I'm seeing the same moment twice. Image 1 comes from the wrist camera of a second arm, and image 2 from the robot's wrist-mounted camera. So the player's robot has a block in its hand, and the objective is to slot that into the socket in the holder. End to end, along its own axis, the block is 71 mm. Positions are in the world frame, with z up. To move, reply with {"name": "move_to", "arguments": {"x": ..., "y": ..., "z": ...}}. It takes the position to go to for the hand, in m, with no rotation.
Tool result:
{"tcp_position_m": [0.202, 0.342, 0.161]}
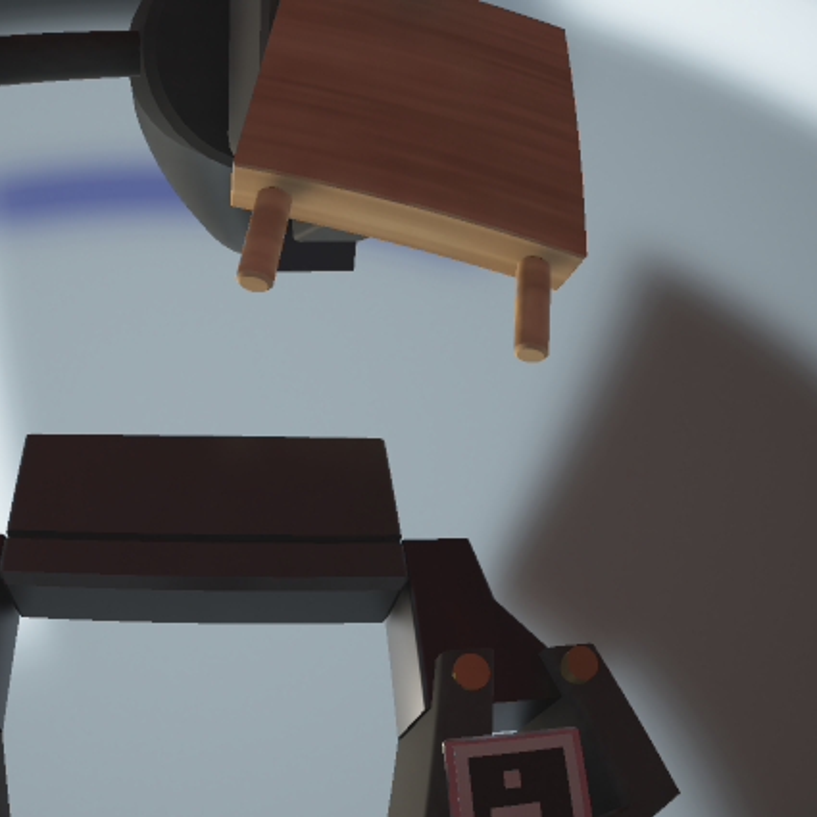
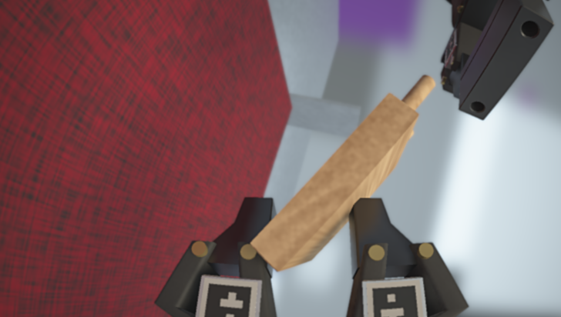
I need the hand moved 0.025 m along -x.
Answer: {"name": "move_to", "arguments": {"x": 0.177, "y": 0.342, "z": 0.161}}
